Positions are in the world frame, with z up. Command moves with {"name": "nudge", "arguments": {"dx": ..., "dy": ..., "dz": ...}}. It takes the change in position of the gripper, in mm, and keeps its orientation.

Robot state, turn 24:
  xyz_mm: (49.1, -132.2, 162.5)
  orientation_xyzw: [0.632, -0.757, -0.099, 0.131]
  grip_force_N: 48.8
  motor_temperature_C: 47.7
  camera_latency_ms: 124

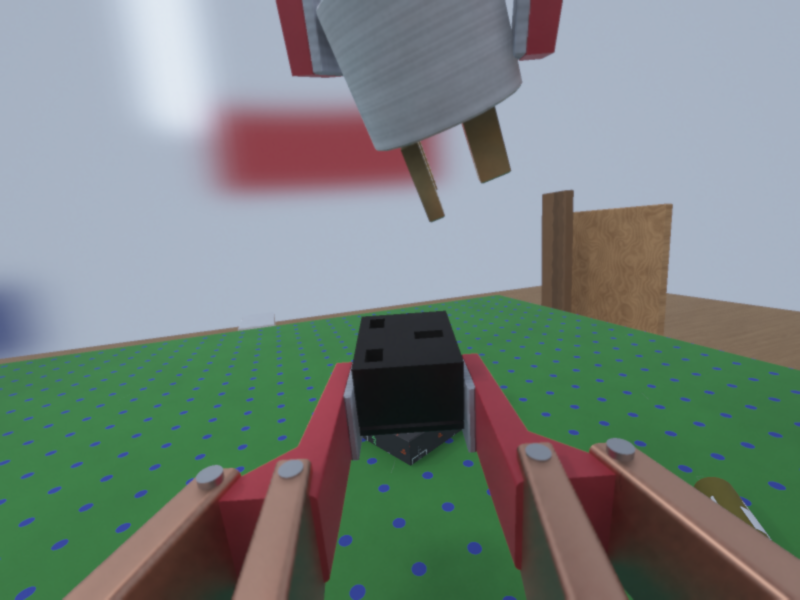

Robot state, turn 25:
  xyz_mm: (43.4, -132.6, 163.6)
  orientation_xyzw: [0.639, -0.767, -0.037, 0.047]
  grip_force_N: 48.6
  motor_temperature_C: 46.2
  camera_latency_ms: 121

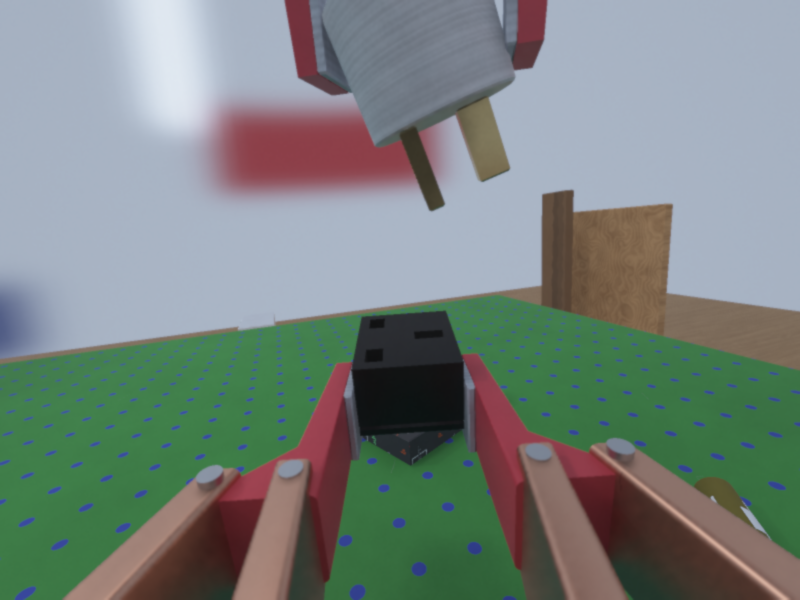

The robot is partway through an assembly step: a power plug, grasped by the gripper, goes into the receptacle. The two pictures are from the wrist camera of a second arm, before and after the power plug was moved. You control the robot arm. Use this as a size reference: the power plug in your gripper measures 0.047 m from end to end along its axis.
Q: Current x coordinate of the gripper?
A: 43.4 mm
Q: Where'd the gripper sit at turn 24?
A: (49.1, -132.2, 162.5)
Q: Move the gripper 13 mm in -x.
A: {"name": "nudge", "arguments": {"dx": -13.0, "dy": 0.0, "dz": 0.0}}
